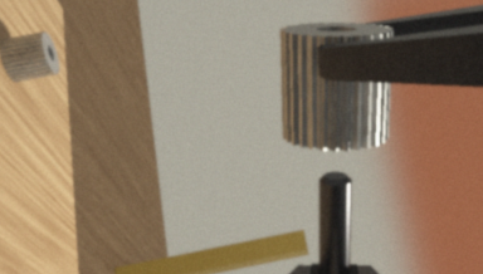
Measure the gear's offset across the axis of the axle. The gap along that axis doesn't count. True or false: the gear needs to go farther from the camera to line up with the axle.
False
